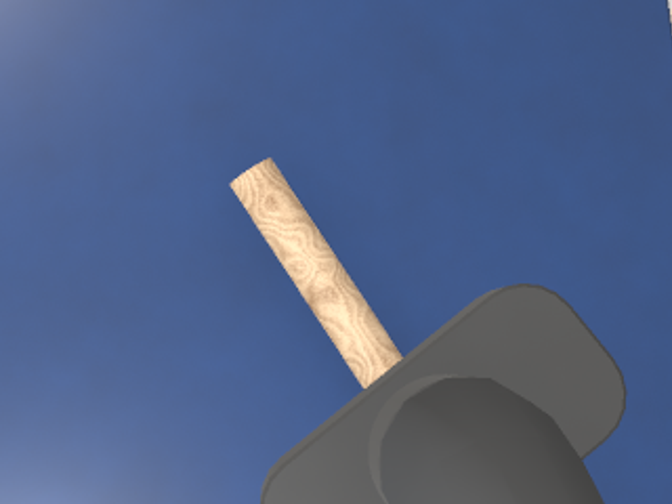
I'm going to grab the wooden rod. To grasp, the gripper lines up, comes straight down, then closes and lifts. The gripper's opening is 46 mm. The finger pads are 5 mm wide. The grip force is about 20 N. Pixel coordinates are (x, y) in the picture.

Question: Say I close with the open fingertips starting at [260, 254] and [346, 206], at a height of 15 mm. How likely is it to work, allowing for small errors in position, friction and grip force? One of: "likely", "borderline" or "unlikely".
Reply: borderline
